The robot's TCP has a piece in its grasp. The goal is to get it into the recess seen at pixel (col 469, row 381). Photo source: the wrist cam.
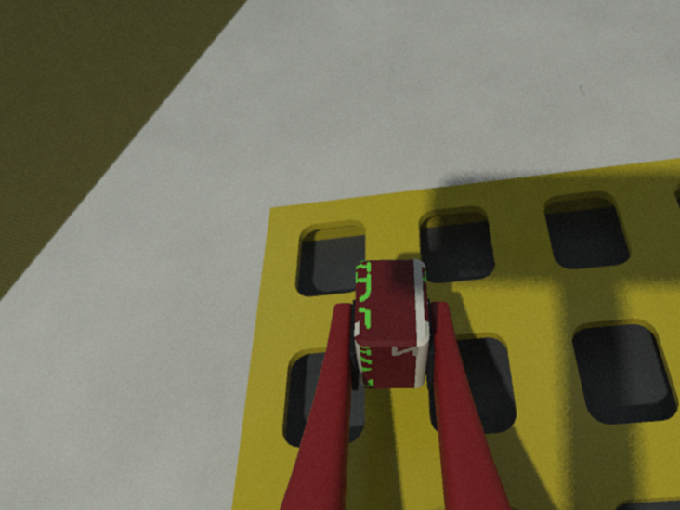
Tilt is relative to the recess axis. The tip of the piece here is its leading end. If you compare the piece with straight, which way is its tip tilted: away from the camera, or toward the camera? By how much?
Away from the camera, 4 degrees

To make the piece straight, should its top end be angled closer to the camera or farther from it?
It should be angled farther from the camera.

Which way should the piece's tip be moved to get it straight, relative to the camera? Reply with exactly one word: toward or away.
toward

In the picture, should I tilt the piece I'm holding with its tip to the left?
No

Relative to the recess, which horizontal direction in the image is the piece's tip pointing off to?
Left

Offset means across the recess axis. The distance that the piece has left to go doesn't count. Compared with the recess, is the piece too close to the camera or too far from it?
Too far

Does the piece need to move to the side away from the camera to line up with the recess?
No

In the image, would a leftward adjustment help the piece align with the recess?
No
